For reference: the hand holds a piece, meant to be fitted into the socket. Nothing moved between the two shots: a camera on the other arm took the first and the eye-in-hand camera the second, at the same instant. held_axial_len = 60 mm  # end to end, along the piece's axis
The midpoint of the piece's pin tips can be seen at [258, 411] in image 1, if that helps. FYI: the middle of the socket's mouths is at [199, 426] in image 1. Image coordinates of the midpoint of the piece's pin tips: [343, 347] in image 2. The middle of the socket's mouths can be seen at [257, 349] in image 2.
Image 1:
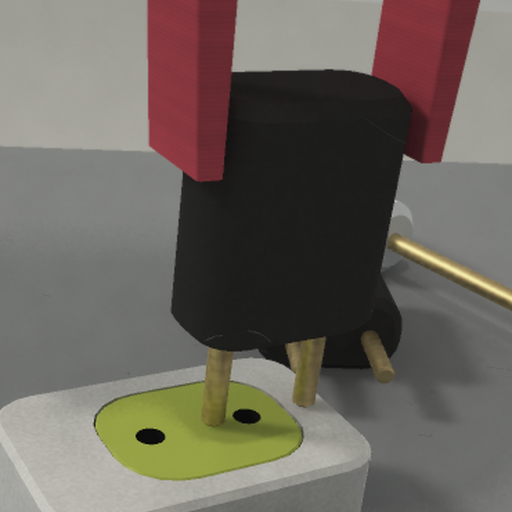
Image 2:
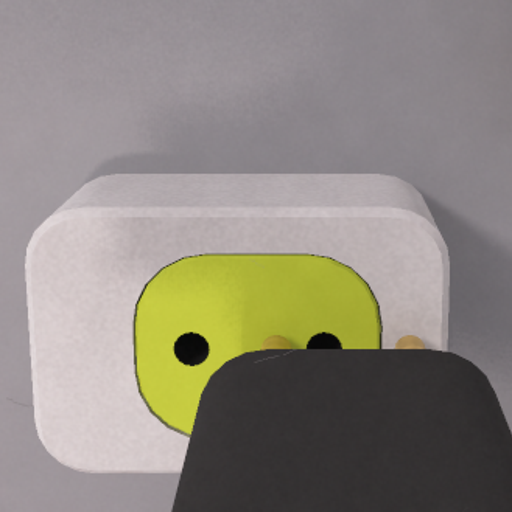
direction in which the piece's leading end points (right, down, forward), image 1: [-0.12, 0.86, 0.50]
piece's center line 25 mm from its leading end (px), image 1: [276, 289]
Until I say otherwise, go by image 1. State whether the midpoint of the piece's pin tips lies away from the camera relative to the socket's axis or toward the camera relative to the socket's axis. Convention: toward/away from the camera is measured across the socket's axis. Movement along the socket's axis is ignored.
away
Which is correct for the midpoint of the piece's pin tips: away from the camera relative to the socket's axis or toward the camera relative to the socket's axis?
away
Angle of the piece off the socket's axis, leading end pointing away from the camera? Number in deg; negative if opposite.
2
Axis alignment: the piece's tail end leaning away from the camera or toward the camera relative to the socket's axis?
toward
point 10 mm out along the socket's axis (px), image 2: [253, 380]
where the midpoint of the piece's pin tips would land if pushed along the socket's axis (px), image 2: [342, 346]
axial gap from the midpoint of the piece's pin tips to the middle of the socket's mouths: 0 mm
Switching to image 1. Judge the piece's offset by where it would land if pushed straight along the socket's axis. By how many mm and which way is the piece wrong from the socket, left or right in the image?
10 mm right
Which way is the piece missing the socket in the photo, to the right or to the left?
It's missing it to the right.
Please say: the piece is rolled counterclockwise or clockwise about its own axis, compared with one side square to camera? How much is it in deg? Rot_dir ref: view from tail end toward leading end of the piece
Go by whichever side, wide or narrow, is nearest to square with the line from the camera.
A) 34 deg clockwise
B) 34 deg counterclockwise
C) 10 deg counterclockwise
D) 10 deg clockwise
B
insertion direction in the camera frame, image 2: [0.00, -0.19, 0.98]
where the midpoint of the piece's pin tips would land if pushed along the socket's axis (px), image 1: [258, 412]
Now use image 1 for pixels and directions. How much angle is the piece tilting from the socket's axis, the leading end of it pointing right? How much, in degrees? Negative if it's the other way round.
-1
